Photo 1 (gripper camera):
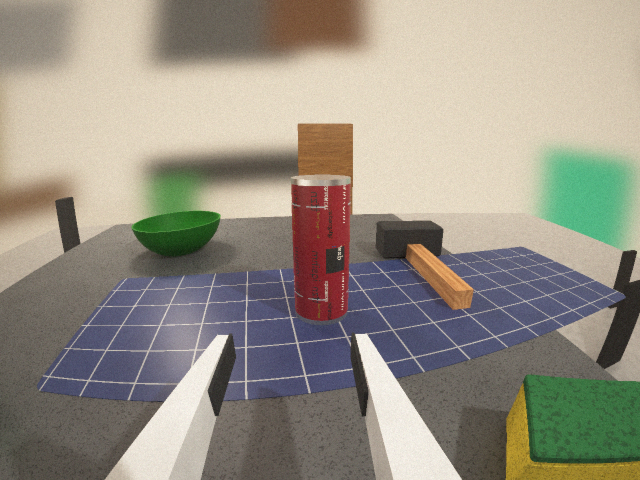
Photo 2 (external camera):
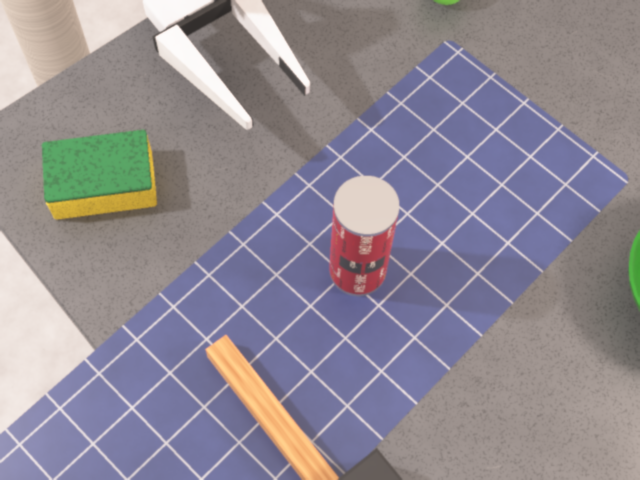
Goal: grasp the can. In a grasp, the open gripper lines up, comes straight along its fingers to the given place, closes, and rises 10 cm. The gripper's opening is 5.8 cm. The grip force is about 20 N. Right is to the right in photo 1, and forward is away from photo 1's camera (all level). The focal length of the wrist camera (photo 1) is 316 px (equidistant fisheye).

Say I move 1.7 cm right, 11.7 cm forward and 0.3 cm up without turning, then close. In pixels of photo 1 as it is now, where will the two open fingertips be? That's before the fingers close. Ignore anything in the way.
(289, 260) and (359, 258)

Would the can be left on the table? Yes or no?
Yes

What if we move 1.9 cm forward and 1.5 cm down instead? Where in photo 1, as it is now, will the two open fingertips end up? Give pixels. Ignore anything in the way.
(245, 347) and (346, 346)

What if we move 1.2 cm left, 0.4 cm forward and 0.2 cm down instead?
(214, 343) and (325, 344)
